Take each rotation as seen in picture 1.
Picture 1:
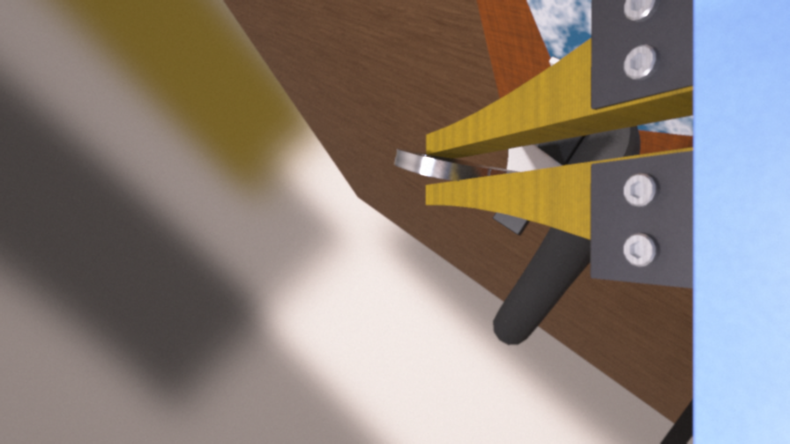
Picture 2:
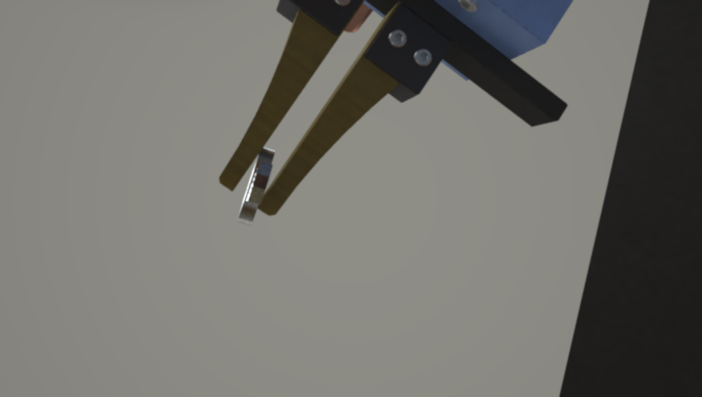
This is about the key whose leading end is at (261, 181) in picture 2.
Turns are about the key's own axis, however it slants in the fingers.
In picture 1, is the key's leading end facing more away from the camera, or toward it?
Away
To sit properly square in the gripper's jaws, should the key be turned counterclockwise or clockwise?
Counterclockwise
